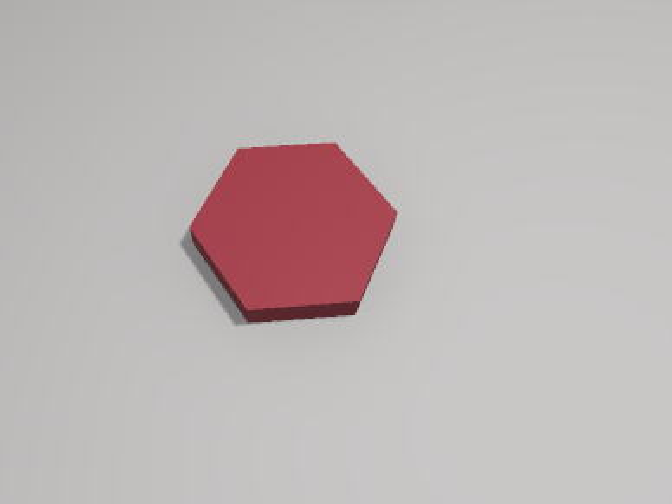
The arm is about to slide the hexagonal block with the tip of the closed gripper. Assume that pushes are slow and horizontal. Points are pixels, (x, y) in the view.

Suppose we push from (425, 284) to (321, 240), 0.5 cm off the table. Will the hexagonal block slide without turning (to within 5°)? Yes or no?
Yes
